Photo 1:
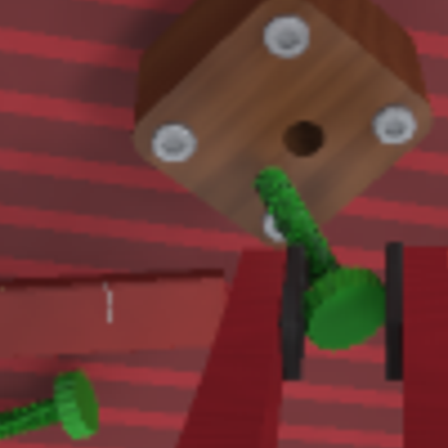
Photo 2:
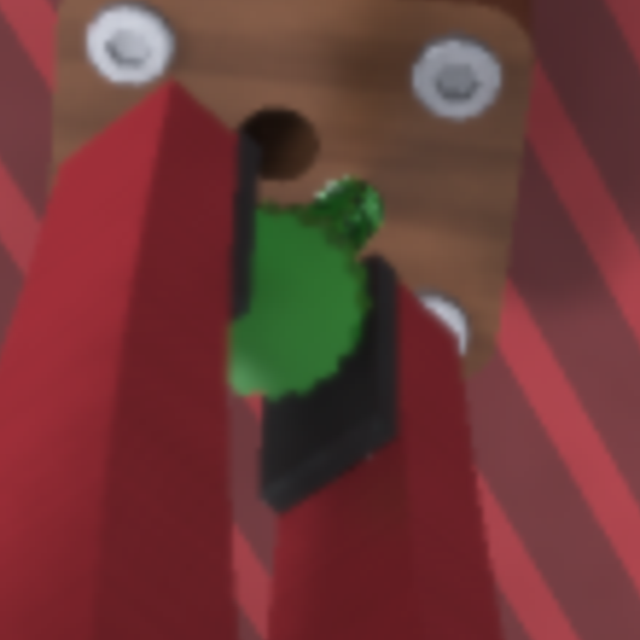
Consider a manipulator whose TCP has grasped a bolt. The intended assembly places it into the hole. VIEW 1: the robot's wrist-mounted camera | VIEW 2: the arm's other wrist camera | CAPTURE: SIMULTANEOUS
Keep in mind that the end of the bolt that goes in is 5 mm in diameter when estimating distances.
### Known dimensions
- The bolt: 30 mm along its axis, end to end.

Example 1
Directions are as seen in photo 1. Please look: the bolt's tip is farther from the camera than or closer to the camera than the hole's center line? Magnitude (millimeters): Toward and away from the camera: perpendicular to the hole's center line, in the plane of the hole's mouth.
2.9 mm farther
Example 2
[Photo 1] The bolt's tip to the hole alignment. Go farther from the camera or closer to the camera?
Closer
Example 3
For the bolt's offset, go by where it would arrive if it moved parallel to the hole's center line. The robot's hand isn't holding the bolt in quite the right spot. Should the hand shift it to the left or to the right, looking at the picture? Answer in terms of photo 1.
It should shift it to the right.
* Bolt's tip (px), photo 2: [351, 209]
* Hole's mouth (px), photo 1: [304, 139]
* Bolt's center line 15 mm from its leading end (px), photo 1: [307, 245]
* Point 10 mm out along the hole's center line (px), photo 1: [308, 177]
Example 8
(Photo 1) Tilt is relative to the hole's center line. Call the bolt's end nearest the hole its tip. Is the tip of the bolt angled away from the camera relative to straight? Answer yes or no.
no
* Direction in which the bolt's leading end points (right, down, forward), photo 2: [0.16, -0.17, 0.97]
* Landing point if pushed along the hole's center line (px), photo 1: [268, 158]
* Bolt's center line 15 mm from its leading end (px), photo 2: [311, 254]
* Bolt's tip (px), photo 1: [269, 179]
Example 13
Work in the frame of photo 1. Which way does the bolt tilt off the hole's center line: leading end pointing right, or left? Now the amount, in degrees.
18° left
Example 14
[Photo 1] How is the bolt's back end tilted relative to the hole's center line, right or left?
Right
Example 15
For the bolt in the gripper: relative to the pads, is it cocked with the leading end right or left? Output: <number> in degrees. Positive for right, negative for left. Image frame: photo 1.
-25
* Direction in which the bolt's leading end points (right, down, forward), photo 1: [-0.43, -0.62, 0.65]
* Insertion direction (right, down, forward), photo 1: [-0.12, -0.59, 0.79]
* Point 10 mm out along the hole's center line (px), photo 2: [265, 211]
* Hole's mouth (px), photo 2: [277, 144]
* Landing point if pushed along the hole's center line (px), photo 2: [356, 172]
